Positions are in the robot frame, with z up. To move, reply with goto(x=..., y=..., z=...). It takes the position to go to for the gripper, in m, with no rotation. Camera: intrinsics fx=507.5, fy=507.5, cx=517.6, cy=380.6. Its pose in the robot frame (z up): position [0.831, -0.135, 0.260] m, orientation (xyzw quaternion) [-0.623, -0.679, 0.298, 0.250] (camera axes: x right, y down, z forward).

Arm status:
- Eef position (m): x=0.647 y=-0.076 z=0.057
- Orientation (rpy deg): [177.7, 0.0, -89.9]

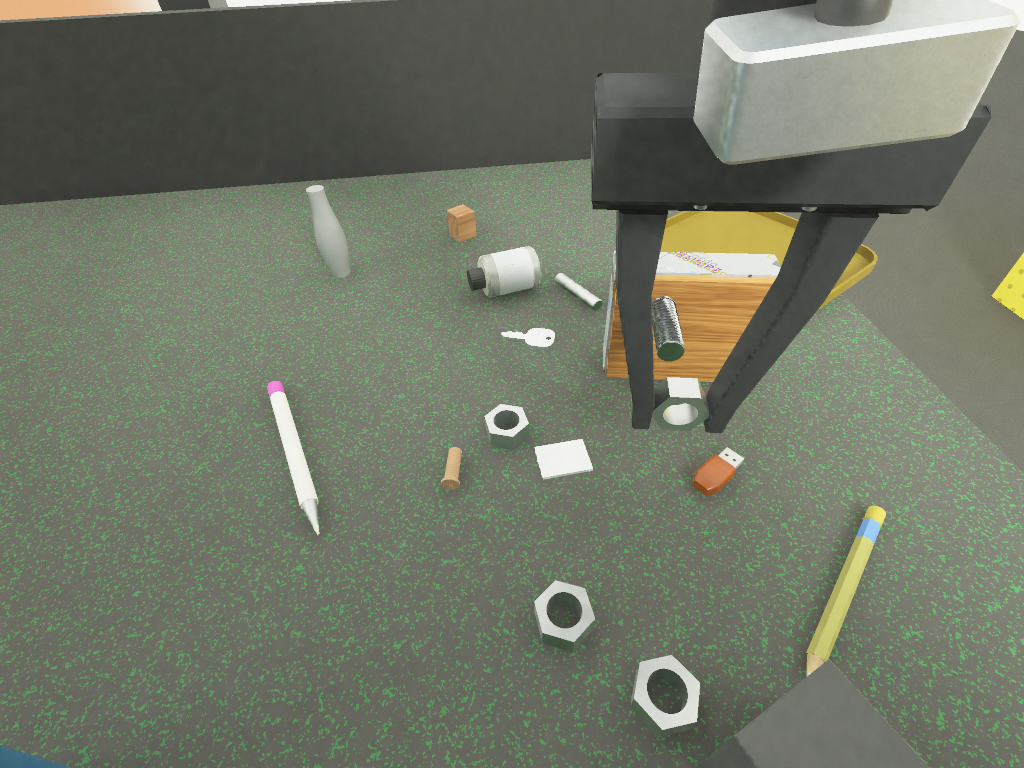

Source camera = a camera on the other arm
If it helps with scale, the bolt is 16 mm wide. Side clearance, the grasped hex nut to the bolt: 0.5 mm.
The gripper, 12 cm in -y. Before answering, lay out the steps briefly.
Now at x=0.647 y=-0.076 z=0.057
Move by x=0.000 y=-0.120 z=0.000
x: 0.647 + 0.000 = 0.647
y: -0.076 - 0.120 = -0.196
z: 0.057 + 0.000 = 0.057
Answer: goto(x=0.647, y=-0.196, z=0.057)

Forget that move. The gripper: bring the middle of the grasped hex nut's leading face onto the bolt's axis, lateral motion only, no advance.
goto(x=0.647, y=-0.075, z=0.056)
